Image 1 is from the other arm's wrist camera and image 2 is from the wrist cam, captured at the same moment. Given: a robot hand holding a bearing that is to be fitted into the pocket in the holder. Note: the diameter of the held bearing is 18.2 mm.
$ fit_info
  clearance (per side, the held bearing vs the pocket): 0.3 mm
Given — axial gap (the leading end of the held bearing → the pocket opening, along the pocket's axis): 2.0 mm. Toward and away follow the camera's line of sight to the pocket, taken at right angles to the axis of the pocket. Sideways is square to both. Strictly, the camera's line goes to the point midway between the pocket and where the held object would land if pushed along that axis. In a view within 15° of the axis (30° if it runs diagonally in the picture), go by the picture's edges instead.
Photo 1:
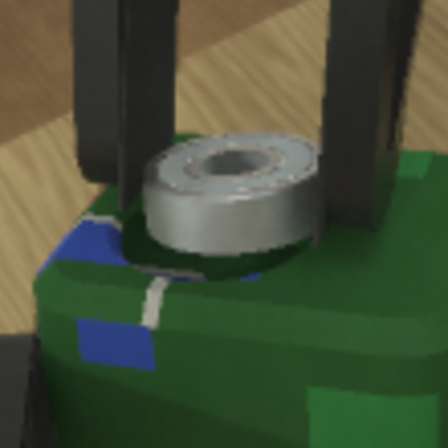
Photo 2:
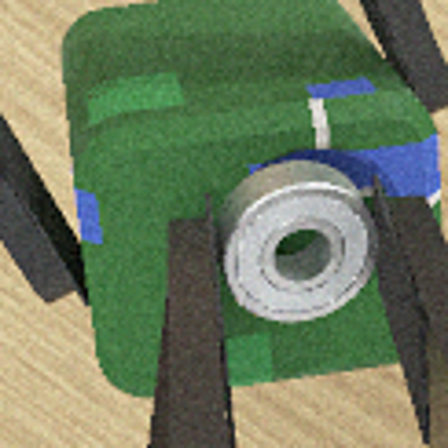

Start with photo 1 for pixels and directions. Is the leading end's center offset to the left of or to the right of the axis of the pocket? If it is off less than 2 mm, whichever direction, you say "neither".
Right
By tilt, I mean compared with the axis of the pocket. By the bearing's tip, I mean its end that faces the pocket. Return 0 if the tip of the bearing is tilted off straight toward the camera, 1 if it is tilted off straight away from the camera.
0
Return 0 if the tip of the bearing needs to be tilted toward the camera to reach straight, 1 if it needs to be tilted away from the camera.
1
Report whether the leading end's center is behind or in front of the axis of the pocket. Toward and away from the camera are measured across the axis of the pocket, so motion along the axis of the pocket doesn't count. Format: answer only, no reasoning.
In front
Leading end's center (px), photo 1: (240, 215)
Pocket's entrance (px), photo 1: (211, 225)
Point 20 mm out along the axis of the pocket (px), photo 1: (195, 38)
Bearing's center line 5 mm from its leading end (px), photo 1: (235, 167)
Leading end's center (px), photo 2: (289, 229)
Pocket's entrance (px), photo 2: (315, 226)
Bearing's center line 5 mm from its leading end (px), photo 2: (301, 253)
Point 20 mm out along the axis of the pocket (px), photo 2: (355, 309)
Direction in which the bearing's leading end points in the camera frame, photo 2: [-0.18, -0.38, 0.91]
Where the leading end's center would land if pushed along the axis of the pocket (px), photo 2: (286, 222)
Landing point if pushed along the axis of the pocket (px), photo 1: (241, 233)
